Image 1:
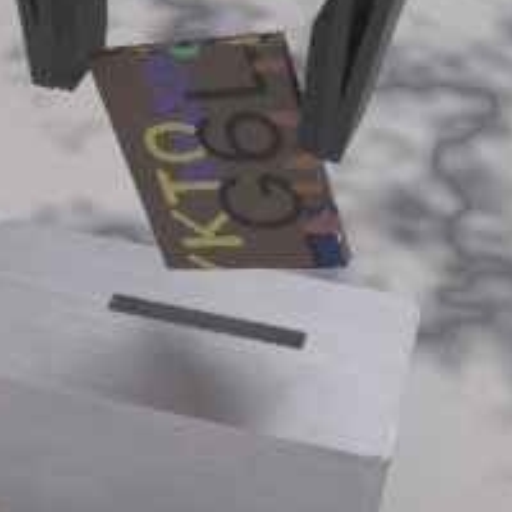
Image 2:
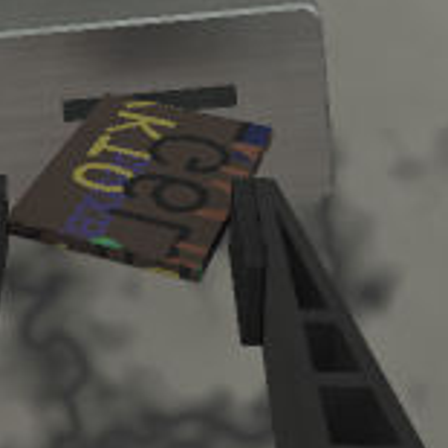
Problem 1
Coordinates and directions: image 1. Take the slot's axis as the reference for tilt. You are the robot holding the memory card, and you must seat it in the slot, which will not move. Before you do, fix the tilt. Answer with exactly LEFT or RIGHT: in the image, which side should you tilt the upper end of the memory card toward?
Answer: RIGHT

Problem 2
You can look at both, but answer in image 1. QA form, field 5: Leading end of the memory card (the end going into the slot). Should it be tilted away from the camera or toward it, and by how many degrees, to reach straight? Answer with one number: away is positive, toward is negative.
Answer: 3°

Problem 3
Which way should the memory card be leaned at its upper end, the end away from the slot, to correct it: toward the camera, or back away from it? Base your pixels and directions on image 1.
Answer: Toward the camera

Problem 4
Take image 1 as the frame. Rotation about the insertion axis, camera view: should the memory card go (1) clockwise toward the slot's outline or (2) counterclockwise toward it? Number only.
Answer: 2

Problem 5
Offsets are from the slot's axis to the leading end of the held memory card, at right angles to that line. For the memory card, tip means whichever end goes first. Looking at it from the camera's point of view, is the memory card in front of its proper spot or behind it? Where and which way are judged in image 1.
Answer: behind

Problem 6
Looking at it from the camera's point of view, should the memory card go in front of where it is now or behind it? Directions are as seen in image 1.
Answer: front

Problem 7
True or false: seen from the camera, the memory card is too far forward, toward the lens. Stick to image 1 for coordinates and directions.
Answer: False

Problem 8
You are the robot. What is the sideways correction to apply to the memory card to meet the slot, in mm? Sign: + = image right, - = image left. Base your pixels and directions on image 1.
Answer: -5.6 mm
